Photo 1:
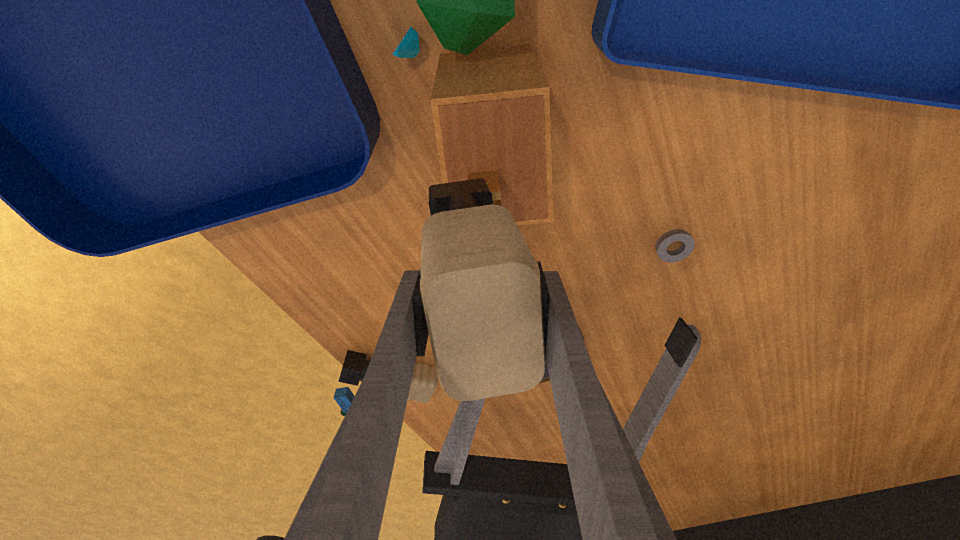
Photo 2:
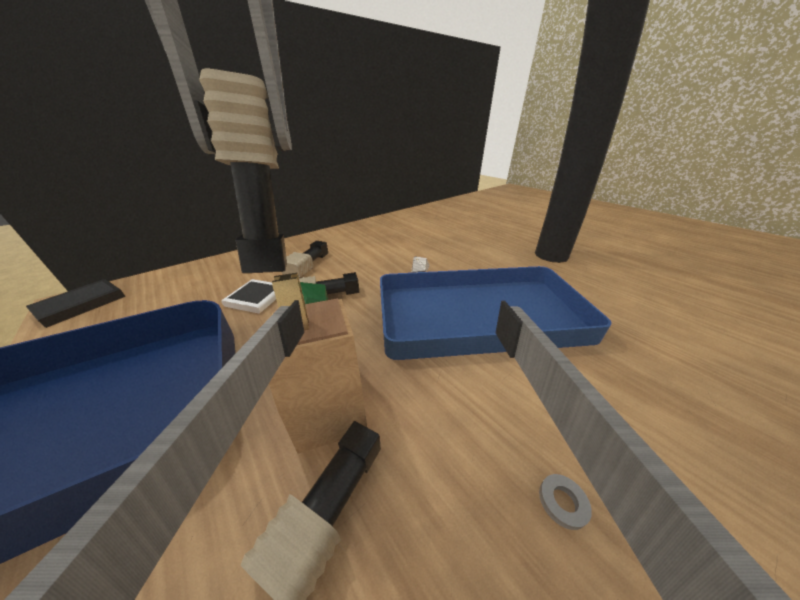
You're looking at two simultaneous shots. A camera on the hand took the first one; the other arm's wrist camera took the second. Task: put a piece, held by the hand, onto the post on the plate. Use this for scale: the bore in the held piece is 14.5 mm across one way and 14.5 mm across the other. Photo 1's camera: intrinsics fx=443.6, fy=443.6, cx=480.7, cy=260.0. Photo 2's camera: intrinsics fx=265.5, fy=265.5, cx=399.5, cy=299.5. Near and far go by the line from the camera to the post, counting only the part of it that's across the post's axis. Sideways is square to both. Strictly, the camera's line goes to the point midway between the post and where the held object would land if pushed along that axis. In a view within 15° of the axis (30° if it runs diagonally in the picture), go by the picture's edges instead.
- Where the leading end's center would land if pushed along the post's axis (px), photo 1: (461, 203)
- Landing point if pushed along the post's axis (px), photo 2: (269, 278)
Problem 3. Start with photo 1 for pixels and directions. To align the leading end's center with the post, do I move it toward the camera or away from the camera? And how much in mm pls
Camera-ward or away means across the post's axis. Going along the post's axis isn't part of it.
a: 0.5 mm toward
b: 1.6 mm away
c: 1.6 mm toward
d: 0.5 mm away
b
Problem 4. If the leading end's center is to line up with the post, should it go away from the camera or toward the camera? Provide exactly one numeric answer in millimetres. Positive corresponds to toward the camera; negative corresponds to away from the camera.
-1.6
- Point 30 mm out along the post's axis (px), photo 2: (271, 224)
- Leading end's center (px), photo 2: (266, 267)
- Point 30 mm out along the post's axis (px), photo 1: (485, 237)
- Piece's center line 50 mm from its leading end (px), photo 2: (251, 171)
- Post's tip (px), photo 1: (485, 208)
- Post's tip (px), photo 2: (285, 277)
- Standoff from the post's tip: 6.3 mm
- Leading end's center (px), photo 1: (460, 208)
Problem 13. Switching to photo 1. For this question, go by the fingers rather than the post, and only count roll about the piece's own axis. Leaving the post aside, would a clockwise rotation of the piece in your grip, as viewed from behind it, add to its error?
No
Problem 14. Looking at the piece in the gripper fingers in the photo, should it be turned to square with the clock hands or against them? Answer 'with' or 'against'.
with
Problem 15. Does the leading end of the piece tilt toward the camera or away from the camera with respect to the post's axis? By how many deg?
Away, 1°
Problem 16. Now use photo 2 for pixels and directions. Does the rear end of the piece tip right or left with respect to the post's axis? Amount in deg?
Right, 6°
